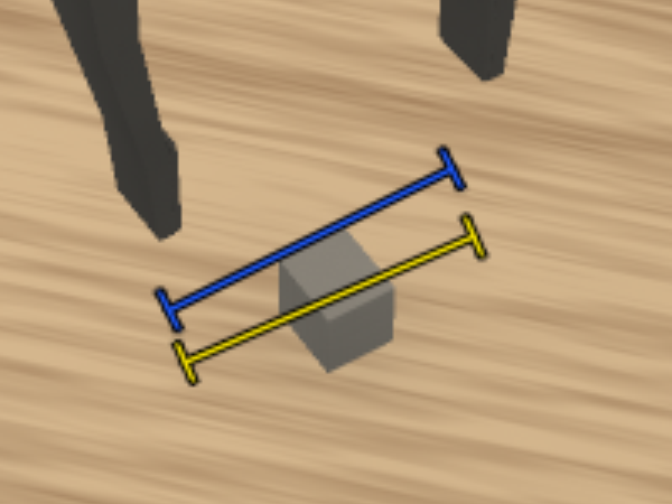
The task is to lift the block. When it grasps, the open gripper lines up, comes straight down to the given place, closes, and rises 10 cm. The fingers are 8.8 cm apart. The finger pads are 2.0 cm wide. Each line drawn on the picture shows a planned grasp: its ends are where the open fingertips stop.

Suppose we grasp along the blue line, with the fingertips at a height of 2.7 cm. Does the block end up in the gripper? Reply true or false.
false
